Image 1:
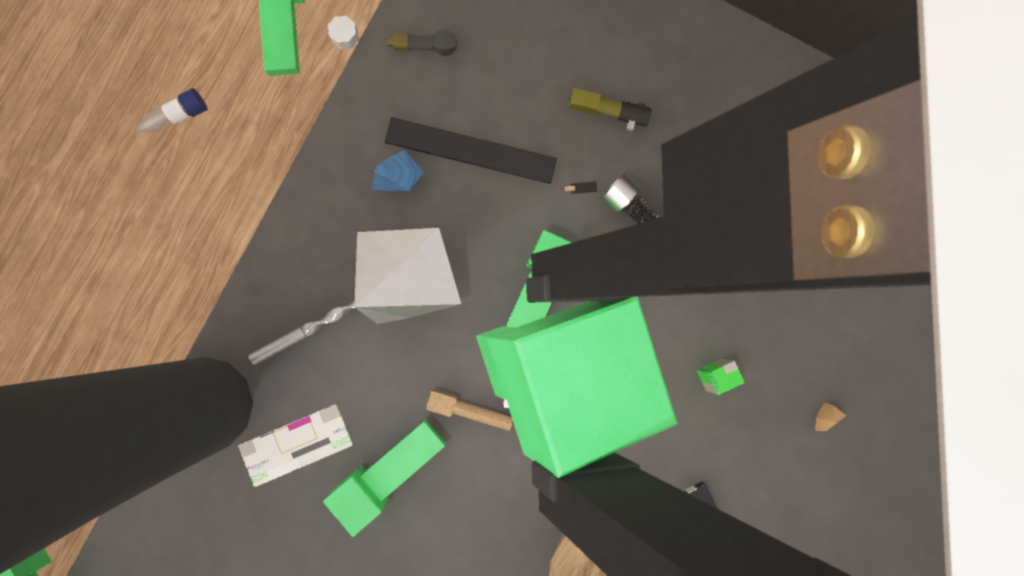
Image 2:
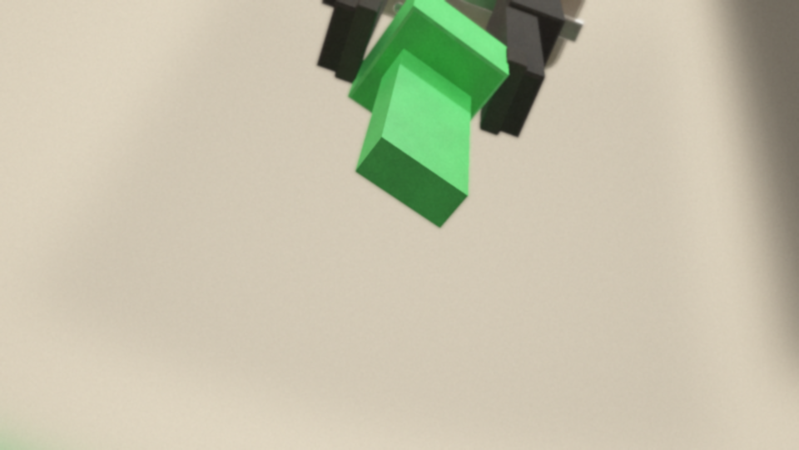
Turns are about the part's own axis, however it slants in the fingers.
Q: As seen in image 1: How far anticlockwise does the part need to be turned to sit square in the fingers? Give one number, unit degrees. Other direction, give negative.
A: -17
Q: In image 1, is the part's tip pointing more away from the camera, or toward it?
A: Away
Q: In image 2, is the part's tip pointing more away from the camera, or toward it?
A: Toward
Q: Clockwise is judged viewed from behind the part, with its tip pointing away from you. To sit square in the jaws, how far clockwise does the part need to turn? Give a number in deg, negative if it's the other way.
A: 17
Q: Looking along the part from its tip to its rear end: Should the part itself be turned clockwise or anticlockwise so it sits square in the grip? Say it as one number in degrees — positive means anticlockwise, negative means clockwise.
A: 17
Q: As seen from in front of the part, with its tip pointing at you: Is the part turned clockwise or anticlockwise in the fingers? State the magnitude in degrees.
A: Clockwise, 17 degrees
